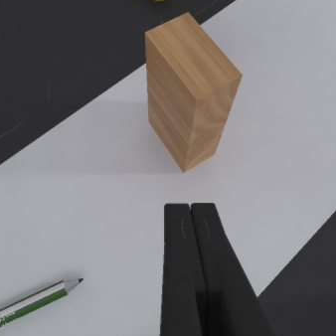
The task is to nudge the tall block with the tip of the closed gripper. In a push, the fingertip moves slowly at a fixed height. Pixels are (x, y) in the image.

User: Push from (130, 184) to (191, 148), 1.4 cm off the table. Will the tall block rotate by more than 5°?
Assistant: Yes

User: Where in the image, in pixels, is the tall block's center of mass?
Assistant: (185, 103)

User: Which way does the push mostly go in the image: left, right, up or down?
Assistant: right
